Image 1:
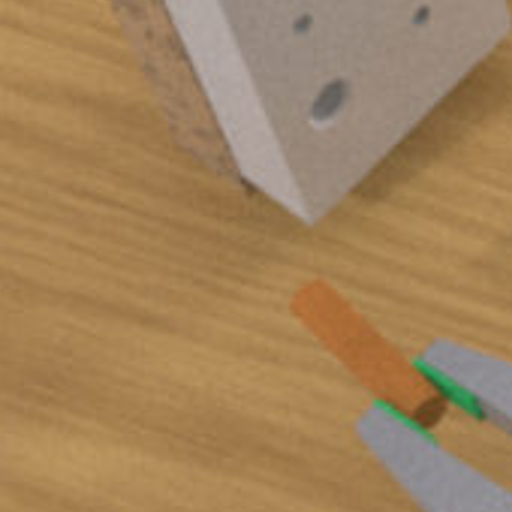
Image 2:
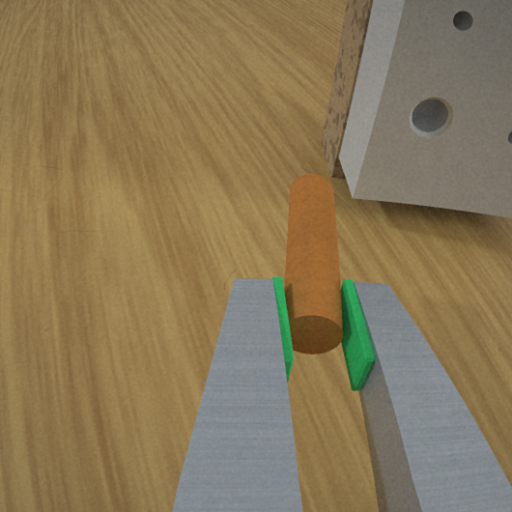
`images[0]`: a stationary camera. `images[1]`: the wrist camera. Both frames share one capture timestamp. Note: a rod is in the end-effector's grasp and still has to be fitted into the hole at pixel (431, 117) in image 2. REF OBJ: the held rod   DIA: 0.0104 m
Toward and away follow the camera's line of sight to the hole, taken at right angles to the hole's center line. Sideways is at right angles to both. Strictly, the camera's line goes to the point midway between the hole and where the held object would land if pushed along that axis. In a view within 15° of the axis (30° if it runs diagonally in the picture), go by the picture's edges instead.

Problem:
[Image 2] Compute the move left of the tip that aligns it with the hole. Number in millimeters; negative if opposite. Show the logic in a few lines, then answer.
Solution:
Tip at (311, 192), hole at (431, 117)
Gap along the axis ≈ 23.5 mm
Pushed straight in, it lands at (298, 140)
Its miss has a component of 130.0 px left
Scale that way ≈ 3.56 px/mm
Offset = 130.0 / 3.56 = 36.5 mm
=> -36.5
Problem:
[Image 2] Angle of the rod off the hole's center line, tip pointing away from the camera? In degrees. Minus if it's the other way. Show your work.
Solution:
Tip at (311, 192)
30 mm back along its center line: (312, 281)
If it were straight, that would be at (332, 291)
The difference has a component of 15.6 px closer to the camera
At about 3.54 px/mm, that's 15.6 / 3.54 = 4.4 mm
Its rear end leans asin(4.4 / 30) = 8° that way, so its tip points farther from the camera
=> 8
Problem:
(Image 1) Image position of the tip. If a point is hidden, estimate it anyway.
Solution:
(309, 297)
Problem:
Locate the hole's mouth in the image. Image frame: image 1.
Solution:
(331, 103)
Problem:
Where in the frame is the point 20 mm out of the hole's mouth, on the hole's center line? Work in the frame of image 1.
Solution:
(396, 150)
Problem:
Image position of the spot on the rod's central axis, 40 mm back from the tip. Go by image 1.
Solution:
(420, 406)
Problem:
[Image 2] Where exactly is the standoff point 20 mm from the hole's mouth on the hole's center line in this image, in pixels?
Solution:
(458, 158)
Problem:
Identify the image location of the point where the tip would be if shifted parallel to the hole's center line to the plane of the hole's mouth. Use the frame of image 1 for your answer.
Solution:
(233, 241)
